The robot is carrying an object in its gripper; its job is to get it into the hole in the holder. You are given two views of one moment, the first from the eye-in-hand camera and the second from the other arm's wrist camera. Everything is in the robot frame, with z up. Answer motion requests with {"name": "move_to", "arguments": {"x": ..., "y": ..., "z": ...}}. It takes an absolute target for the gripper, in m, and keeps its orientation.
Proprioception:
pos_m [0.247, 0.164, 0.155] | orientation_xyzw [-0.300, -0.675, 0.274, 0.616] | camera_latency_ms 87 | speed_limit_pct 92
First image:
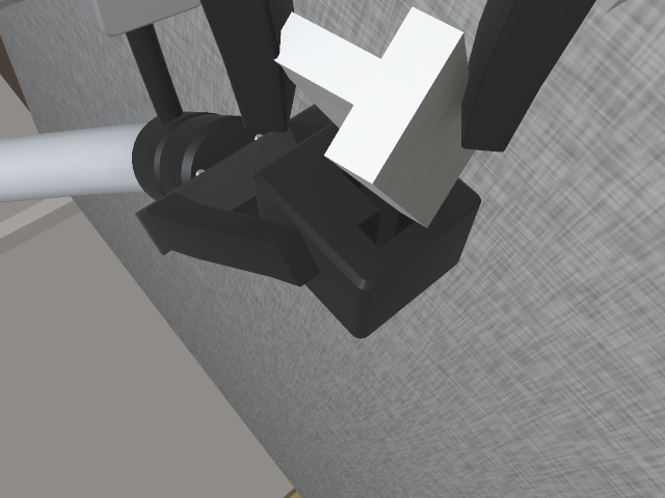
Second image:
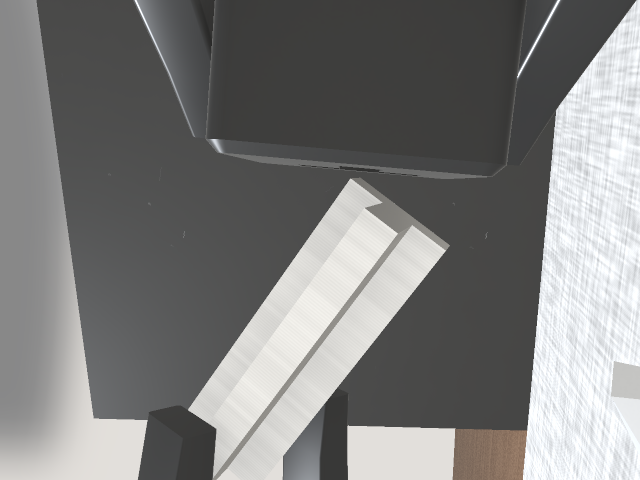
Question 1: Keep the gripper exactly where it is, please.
{"name": "move_to", "arguments": {"x": 0.247, "y": 0.164, "z": 0.155}}
